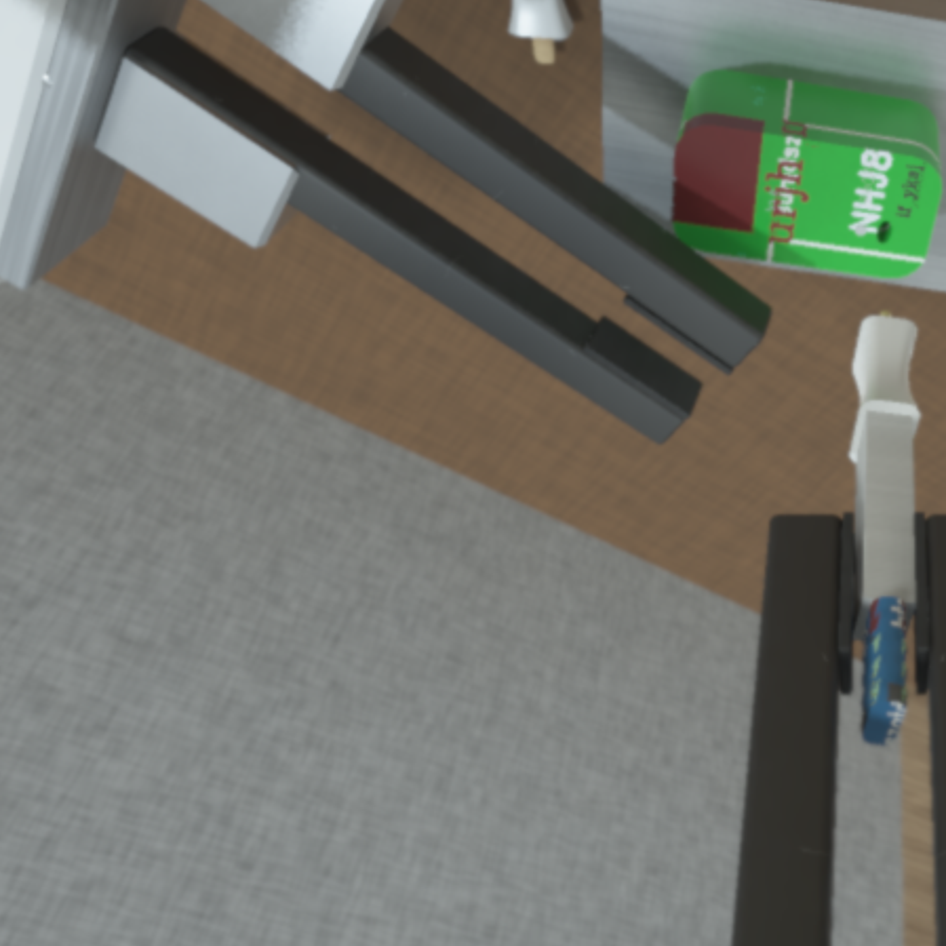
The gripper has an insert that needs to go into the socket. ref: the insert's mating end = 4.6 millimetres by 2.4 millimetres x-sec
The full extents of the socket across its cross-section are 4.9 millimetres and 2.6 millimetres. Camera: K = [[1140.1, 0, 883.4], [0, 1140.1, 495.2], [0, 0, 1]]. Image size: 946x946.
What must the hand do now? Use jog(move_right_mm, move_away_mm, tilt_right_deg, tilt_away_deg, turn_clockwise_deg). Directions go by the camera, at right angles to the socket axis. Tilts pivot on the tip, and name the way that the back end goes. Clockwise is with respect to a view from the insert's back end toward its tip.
jog(0.0, 0.0, 0, 0, 0)
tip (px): (884, 319)
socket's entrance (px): (884, 232)
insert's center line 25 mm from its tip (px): (884, 424)
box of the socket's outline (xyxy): [876, 221, 892, 244]
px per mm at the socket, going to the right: 5.6
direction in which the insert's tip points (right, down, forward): [0.00, -0.73, 0.68]
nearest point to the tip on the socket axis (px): (884, 319)
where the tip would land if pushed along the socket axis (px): (884, 232)
